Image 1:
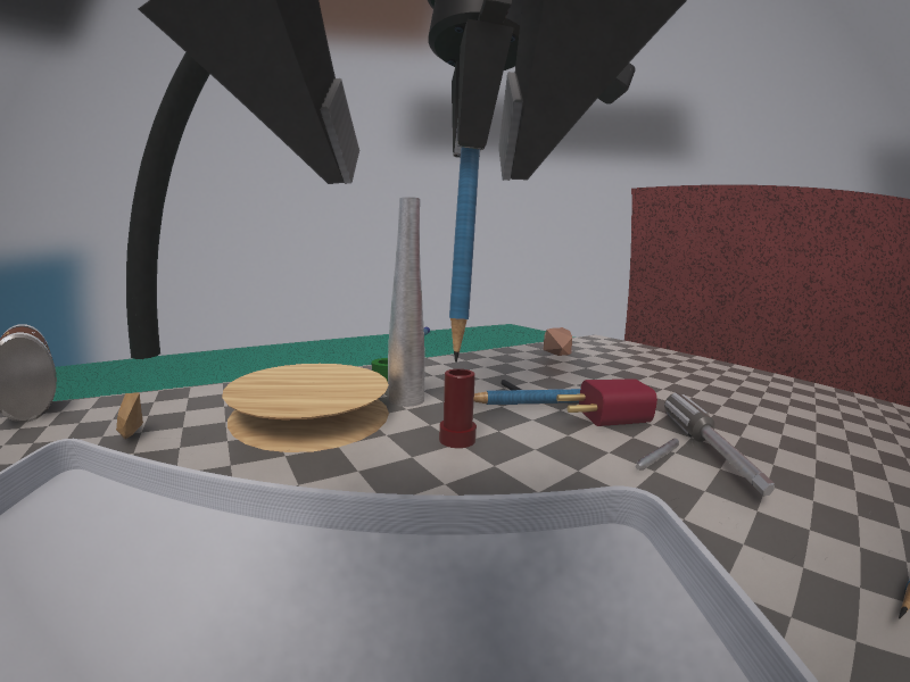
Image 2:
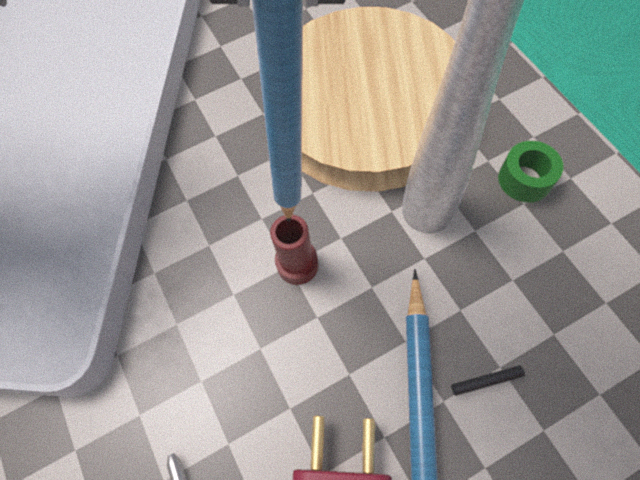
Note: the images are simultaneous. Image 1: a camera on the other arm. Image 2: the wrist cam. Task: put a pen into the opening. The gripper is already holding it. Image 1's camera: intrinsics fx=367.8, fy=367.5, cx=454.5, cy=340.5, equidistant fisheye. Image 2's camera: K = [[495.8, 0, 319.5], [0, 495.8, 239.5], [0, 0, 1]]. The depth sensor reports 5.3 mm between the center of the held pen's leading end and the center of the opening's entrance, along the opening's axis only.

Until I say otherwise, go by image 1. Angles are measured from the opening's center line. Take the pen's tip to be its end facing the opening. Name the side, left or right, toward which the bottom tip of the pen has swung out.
left
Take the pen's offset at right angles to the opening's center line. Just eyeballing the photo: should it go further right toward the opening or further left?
It should go further right.
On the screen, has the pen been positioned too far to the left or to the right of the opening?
It has been positioned too far to the left.
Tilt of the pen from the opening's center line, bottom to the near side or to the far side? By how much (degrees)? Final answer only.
Near side, 5°
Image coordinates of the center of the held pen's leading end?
[455, 362]
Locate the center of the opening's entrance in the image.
[459, 372]
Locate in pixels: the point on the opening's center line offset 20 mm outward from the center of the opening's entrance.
[461, 332]
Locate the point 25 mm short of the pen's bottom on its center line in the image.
[459, 311]
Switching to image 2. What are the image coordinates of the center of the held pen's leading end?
[288, 220]
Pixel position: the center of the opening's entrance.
[289, 231]
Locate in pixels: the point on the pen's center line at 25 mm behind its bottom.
[287, 190]
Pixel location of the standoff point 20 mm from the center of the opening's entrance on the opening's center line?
[283, 207]
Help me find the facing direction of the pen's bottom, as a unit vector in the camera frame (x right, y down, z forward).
[-0.04, 0.36, 0.93]
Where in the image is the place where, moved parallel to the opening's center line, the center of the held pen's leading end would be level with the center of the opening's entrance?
[290, 226]
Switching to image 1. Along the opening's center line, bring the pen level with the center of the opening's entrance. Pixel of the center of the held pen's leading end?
[455, 372]
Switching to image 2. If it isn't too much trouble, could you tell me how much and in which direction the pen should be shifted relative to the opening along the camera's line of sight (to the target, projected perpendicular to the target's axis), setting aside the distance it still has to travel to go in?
2.0 mm toward the camera
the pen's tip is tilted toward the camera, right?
no
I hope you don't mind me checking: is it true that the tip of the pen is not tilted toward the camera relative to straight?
Yes
